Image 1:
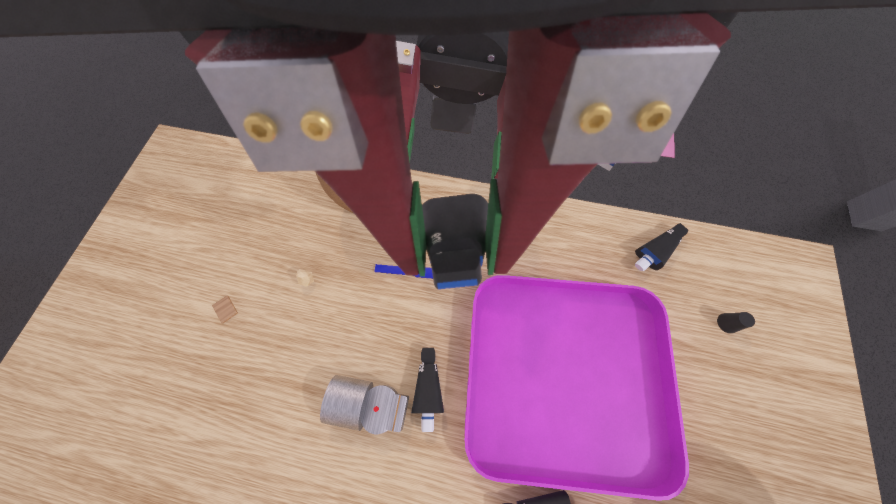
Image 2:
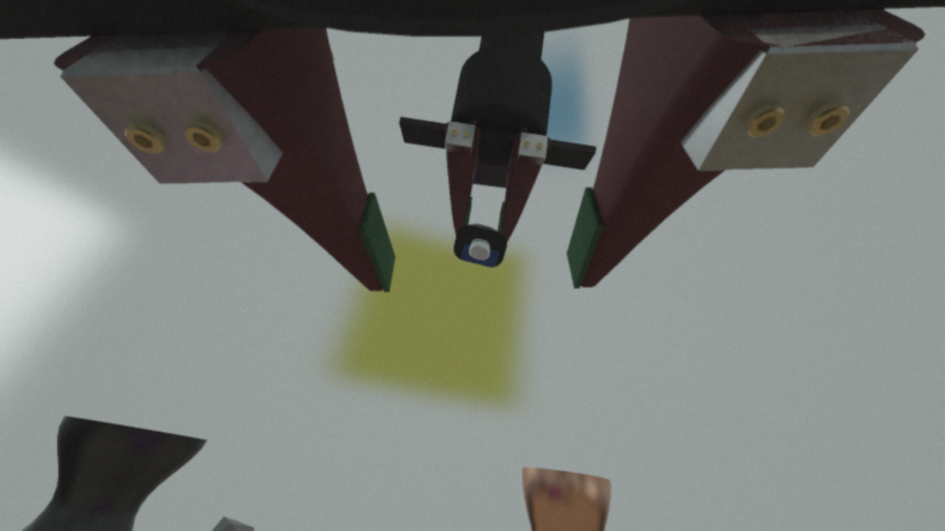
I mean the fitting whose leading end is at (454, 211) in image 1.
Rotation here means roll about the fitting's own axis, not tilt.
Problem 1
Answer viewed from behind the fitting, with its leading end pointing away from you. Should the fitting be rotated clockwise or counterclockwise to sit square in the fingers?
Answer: clockwise
